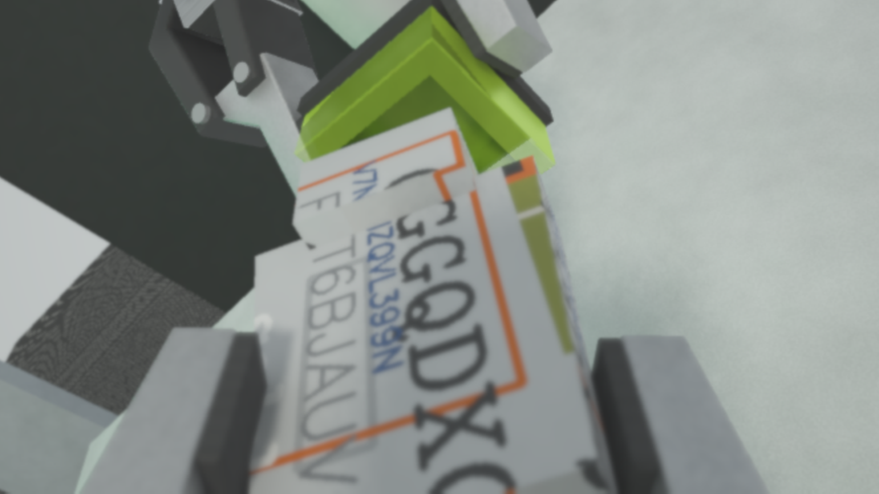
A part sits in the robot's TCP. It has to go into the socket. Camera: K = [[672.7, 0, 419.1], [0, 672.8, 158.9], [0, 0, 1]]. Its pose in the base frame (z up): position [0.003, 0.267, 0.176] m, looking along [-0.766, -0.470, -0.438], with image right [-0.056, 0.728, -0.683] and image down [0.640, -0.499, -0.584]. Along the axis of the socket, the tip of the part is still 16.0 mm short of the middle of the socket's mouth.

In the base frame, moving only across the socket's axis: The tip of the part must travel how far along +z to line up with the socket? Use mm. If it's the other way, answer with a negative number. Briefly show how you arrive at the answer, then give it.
Move right ≈ 3.4 mm, along [-0.04, 0.71, -0.70]
Move to the far side ≈ 4.1 mm, along [0.11, -0.69, -0.71]
z: 3.4 × -0.7 + 4.1 × -0.71 = -5.3 mm
Answer: -5.3

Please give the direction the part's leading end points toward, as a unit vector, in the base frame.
[-0.98, -0.19, -0.02]

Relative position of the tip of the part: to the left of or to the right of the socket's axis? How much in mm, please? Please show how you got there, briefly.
Leading end at (404, 193), socket at (425, 160)
Gap along the axis ≈ 16.0 mm
Pushed straight in, it lands at (407, 140)
Its miss has a component of 18.4 px left
Scale that way ≈ 5.44 px/mm
Offset = 18.4 / 5.44 = 3.4 mm
Answer: 3.4 mm left

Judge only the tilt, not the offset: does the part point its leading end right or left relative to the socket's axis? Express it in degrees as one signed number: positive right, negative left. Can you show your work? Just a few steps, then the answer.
Leading end at (404, 193)
50 mm back along its center line: (432, 476)
If it were straight, that would be at (390, 489)
The difference has a component of 41.8 px right
At about 10.03 px/mm, that's 41.8 / 10.03 = 4.2 mm
Its back end leans asin(4.2 / 50) = 5° that way, so its leading end points left
Answer: -5

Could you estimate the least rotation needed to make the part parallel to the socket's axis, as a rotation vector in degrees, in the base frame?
[0, -2, -5]

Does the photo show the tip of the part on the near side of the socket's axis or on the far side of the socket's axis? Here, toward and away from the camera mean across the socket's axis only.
Near side

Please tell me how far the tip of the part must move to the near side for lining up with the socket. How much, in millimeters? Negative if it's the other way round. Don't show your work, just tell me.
-4.1

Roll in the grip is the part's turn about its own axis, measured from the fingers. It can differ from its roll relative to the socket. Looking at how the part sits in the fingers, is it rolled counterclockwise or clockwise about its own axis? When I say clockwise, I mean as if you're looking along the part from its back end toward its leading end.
Counterclockwise

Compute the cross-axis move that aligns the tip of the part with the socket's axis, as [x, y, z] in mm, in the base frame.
[0.3, -0.4, -5.3]

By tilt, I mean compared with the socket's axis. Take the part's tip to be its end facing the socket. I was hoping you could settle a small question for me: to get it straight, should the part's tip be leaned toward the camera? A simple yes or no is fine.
Yes

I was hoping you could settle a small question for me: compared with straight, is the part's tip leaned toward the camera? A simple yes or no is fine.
No

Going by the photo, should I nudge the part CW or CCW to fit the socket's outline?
Nudge it 21° CCW.

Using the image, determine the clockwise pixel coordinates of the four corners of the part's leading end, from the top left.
(307, 162), (447, 108), (494, 221), (367, 266)

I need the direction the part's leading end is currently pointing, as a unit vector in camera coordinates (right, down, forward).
[-0.07, -0.52, 0.85]
